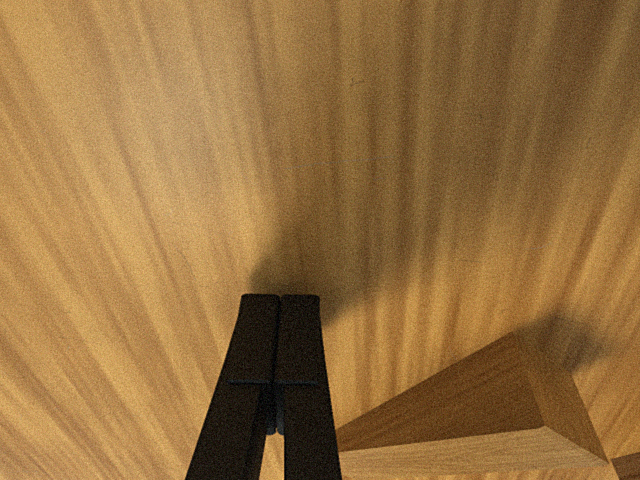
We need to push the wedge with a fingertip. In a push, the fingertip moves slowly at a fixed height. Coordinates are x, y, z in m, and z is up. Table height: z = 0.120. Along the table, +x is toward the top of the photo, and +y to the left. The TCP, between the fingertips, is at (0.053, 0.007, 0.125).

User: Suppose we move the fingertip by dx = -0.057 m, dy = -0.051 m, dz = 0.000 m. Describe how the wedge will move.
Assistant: It slides, and turns counterclockwise by about 40° (seen from above).

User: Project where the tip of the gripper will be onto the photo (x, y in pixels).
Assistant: (433, 425)

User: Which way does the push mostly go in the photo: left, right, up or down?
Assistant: right

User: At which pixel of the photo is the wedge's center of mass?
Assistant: (456, 427)

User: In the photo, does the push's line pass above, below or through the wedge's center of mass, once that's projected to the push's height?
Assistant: Below it
